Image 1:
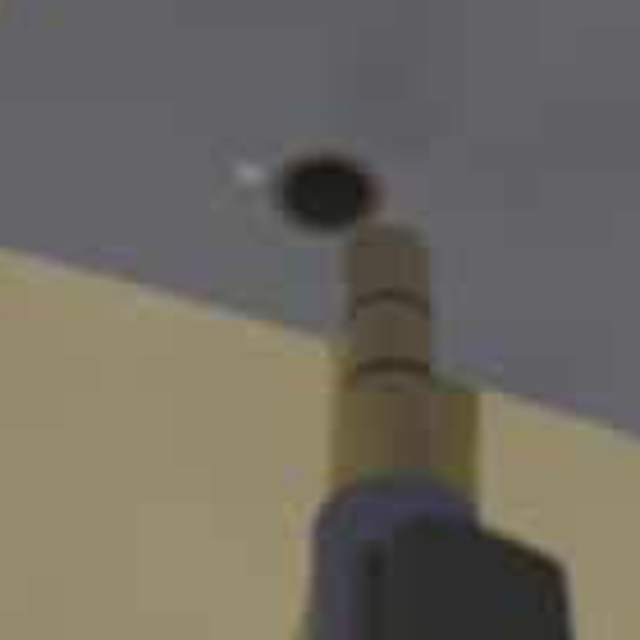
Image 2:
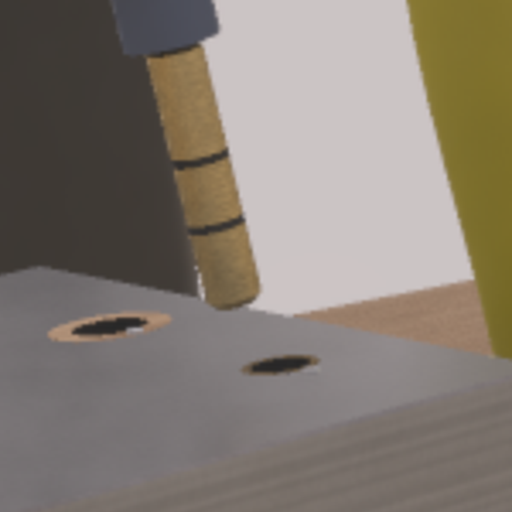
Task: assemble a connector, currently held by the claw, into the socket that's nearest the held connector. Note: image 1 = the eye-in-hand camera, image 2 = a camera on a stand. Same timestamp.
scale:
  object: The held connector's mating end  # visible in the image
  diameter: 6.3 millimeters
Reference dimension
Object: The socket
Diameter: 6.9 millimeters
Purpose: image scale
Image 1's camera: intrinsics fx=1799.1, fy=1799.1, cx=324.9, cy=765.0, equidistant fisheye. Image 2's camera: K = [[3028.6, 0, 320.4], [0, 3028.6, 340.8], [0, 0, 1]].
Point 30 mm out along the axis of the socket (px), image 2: [246, 96]
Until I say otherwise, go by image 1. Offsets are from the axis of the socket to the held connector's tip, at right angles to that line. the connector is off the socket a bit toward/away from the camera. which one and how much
toward, 0.8 mm
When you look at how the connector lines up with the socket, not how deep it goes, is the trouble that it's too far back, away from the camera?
No
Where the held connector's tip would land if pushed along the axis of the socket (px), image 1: [389, 190]
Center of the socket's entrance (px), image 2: [280, 365]
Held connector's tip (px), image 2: [235, 304]
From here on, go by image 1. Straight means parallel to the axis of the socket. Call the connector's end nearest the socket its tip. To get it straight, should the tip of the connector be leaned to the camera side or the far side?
Lean it 6° to the camera side.
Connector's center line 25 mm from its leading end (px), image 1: [395, 480]
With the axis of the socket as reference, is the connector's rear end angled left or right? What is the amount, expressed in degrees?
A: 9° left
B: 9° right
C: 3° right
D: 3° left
C
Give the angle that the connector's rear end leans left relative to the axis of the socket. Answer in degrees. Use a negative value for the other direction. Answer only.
-3
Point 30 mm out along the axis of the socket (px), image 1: [301, 486]
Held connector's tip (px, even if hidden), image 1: [385, 250]
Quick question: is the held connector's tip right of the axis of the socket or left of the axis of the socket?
Right
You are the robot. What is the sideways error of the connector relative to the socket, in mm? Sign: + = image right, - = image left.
+4.7 mm
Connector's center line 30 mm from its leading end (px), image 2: [172, 41]
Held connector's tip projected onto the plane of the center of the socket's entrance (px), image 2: [243, 365]
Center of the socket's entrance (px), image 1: [327, 194]
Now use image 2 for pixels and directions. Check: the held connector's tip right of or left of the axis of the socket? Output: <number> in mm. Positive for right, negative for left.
-4.0
